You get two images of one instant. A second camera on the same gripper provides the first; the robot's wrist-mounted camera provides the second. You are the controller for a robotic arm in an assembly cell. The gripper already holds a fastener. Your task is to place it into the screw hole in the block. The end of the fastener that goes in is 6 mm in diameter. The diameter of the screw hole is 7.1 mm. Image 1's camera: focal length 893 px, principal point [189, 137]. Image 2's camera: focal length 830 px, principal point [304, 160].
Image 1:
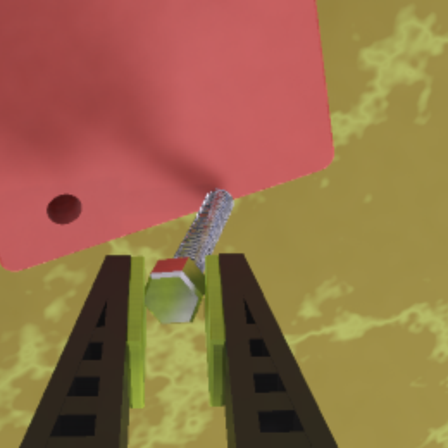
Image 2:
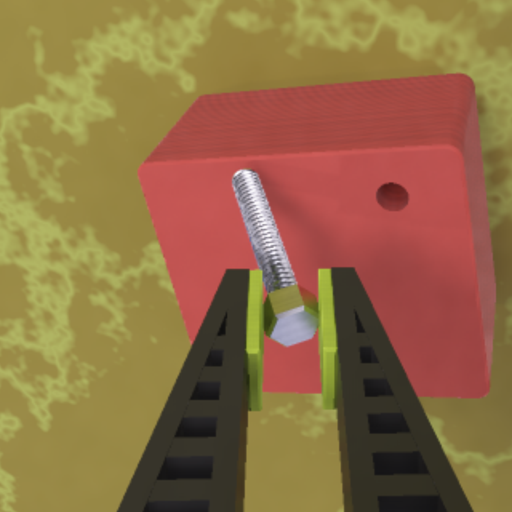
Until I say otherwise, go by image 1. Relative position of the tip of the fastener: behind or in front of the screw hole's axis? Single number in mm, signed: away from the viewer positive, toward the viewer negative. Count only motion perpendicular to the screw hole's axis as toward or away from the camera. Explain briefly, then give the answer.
Image 1: tip at [220, 201], screw hole at [64, 209]
Image 2: tip at [244, 178], screw hole at [392, 197]
Let g be the gap along the axis, d the offset away from image 1's camera, and s the offset to the right in image 1
s ≈ 29.3 mm
In image 1 it looks 8.1 mm out along the axis: 0.55 g + 0.83 d - 0.12 s = 8.1
In image 2 it looks 4.9 mm out along the axis: 0.53 g - 0.74 d + 0.42 s = 4.9
Solving: g = 2.9 mm, d = 12.1 mm
=> 12.1
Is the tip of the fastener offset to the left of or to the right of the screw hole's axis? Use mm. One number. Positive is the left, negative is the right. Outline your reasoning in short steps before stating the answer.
Tip at [220, 201], screw hole at [64, 209]
Gap along the axis ≈ 3.0 mm
Pushed straight in, it lands at [215, 193]
Its miss has a component of 144.1 px to the right
Scale that way ≈ 4.91 px/mm
Offset = 144.1 / 4.91 = 29.3 mm
=> -29.3
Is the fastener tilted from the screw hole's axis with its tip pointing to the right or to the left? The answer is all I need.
Right
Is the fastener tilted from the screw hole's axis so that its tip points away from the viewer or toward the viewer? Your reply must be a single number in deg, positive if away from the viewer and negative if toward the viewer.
20
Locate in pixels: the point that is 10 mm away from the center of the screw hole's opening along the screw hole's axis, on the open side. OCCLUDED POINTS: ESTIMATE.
[73, 237]
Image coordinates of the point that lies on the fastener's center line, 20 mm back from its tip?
[199, 241]
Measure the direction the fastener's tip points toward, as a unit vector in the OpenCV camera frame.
[0.22, -0.31, 0.92]
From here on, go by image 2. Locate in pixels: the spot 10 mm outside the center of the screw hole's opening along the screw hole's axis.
[385, 222]
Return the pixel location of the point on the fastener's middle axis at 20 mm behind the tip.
[266, 242]
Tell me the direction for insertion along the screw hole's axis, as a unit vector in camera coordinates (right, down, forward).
[0.24, -0.47, 0.85]
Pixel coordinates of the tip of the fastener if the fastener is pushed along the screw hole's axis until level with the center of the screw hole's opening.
[248, 171]
